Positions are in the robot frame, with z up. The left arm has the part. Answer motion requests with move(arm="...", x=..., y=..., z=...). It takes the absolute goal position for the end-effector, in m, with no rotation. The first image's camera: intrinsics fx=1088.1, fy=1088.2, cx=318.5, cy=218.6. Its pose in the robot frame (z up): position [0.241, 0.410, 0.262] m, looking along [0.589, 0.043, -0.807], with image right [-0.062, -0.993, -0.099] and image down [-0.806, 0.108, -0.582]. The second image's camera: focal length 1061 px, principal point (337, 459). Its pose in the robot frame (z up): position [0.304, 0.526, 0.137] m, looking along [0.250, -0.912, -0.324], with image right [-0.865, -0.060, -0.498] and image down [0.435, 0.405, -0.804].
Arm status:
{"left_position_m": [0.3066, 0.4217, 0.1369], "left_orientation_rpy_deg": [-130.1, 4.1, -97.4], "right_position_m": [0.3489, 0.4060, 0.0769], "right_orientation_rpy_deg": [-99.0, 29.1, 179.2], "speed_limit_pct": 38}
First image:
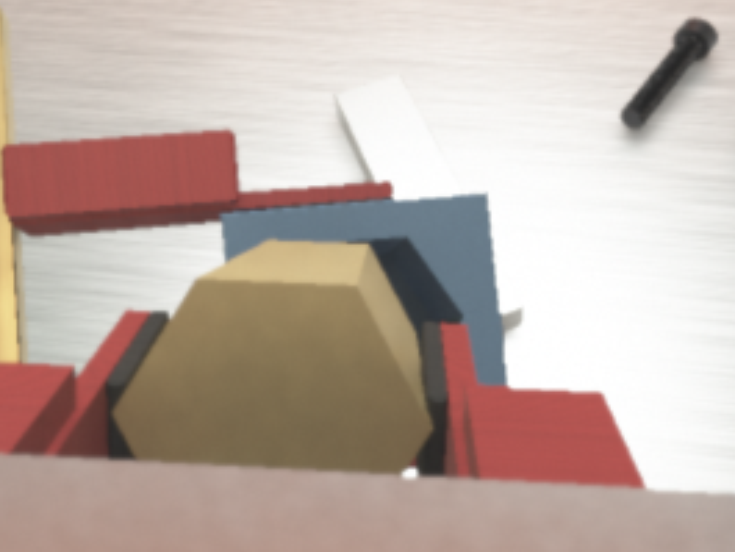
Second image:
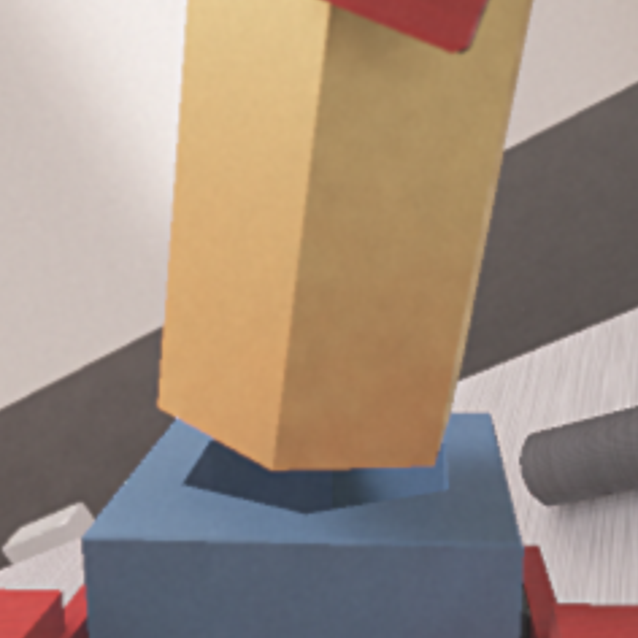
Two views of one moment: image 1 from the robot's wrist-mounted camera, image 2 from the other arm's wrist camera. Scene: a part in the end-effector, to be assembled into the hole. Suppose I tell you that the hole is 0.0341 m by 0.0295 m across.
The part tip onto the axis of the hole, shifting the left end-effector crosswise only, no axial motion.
move(arm="left", x=0.3071, y=0.4123, z=0.1360)
